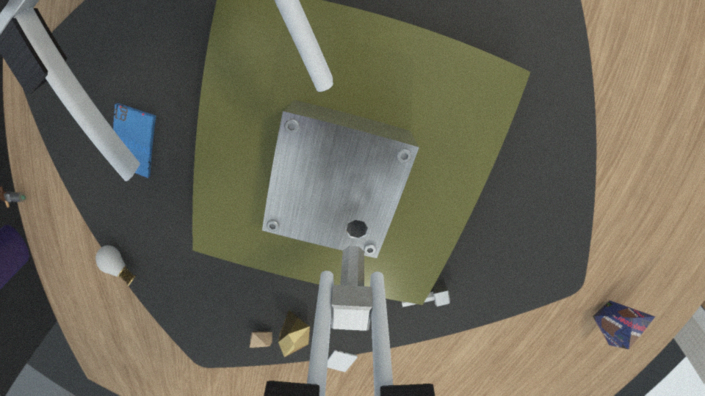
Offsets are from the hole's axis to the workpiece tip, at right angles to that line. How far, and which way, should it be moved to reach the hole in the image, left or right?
1.4 mm right
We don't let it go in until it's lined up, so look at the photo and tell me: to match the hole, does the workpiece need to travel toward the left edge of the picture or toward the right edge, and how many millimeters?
Toward the right edge, 1.4 mm
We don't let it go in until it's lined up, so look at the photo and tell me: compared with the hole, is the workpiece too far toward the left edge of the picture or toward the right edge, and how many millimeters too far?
Toward the left edge, 1.4 mm
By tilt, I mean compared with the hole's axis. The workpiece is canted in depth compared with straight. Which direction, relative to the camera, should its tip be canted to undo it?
Away from the camera
